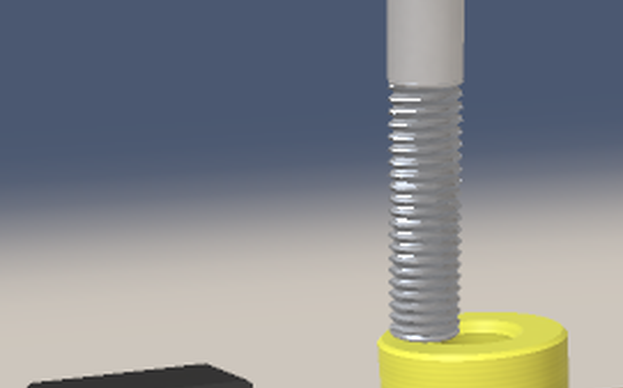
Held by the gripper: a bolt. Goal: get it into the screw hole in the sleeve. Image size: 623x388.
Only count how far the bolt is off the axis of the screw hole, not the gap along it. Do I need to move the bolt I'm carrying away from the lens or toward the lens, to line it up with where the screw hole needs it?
I need to move it away from the lens.
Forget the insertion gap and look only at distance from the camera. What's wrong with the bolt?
Too close to the camera.
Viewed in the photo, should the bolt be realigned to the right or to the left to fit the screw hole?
Right
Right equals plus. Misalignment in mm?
-3.9 mm
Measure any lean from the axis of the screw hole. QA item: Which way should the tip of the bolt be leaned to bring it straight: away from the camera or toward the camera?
The tip should be leaned 3° toward the camera.
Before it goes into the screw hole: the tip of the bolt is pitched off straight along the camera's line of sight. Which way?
Away from the lens
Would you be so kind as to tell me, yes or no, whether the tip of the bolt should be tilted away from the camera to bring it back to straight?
No
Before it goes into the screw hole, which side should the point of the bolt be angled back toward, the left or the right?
It should be angled back toward the right.
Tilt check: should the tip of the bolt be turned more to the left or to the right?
right
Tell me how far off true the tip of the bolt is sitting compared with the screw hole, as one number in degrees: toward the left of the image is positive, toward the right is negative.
4°
